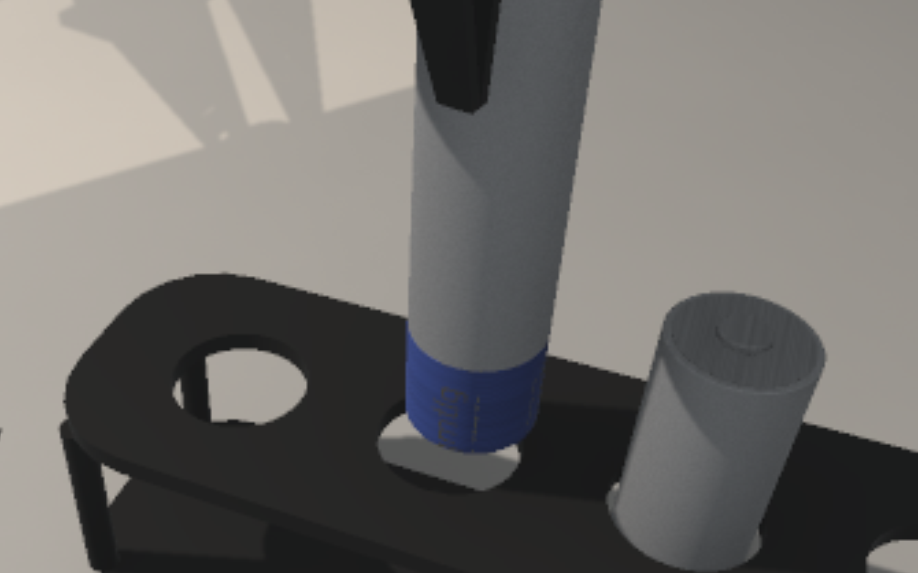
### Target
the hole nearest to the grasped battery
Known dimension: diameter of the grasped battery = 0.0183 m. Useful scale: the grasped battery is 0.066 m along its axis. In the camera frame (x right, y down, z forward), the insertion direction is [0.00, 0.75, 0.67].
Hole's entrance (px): (449, 439)
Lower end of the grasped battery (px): (470, 405)
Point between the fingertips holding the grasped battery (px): (513, 57)
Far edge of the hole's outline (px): (455, 390)
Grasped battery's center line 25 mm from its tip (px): (484, 265)
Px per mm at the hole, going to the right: 7.0
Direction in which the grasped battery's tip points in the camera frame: [0.03, 0.72, 0.70]
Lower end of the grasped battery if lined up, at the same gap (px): (453, 405)
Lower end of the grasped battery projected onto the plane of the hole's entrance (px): (466, 440)
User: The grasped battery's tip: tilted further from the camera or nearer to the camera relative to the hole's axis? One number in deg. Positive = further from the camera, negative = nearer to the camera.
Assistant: +2.7
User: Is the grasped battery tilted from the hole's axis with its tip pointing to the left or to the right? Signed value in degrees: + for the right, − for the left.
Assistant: +1.4
